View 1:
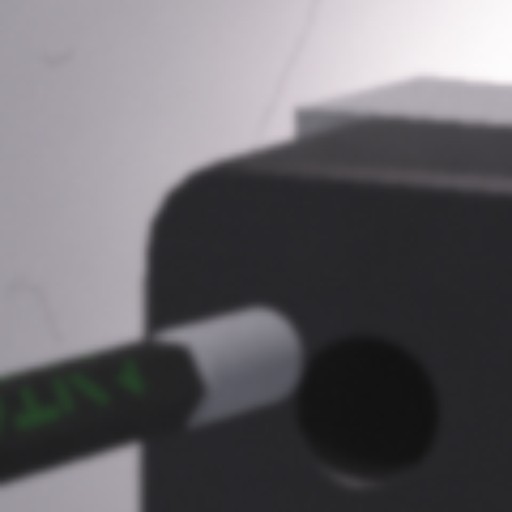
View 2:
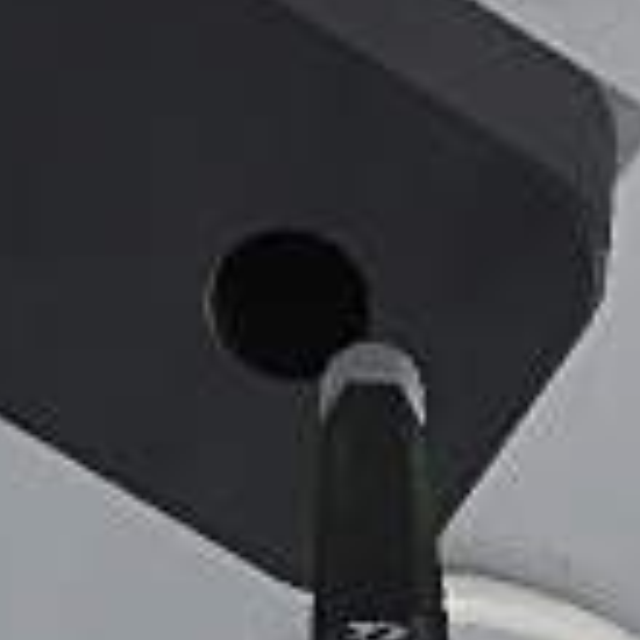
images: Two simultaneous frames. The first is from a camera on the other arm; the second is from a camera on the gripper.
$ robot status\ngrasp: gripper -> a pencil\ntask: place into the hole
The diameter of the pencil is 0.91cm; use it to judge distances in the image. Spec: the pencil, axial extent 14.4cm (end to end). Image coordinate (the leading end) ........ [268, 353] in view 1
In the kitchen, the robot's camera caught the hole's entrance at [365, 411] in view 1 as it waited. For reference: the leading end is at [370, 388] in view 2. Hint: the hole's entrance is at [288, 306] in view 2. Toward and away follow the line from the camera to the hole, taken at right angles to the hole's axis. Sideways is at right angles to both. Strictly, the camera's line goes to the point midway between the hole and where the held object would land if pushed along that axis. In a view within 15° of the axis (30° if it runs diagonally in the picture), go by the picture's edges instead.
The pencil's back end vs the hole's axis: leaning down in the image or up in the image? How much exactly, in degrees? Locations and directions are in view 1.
7° up
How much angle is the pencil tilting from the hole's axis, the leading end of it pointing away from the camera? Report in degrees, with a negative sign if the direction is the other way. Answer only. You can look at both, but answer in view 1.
-10
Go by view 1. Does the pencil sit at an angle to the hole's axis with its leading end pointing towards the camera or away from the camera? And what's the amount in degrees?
10° towards
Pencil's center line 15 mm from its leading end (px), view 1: [162, 384]
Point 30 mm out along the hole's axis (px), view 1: [228, 488]
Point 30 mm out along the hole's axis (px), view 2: [241, 434]
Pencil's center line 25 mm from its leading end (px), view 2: [373, 457]
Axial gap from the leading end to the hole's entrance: 15.2 mm
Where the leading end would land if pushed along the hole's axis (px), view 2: [387, 326]
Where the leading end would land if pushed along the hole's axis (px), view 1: [335, 322]
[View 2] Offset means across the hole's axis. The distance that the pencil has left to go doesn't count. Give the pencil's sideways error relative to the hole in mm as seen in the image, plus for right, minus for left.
+9.7 mm
